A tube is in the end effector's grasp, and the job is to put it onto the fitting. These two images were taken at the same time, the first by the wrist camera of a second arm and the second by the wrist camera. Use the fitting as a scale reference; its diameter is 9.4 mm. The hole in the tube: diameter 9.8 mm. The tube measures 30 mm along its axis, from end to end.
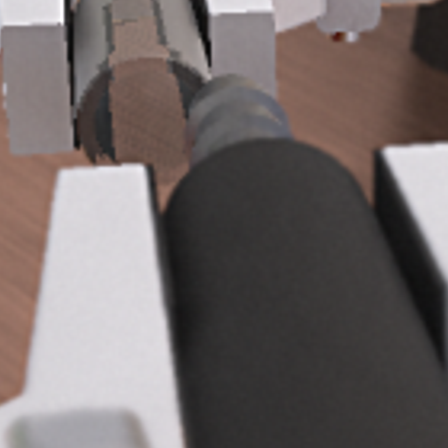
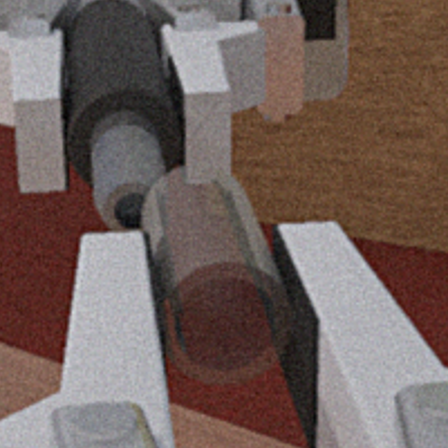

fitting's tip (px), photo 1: (230, 113)
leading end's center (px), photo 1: (148, 122)
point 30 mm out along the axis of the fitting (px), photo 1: (203, 19)
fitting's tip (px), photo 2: (134, 211)
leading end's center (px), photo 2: (196, 215)
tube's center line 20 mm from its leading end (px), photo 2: (214, 282)
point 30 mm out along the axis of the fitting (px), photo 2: (148, 318)
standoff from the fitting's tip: 1 mm
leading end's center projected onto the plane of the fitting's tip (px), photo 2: (195, 213)
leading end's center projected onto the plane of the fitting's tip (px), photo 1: (149, 125)

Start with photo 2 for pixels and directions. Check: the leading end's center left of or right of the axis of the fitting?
right

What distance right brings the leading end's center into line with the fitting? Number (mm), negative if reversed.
-7

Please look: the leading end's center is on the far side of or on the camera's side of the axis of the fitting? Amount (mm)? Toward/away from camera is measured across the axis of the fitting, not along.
2 mm to the far side

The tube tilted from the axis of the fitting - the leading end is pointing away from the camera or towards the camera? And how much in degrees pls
0 degrees
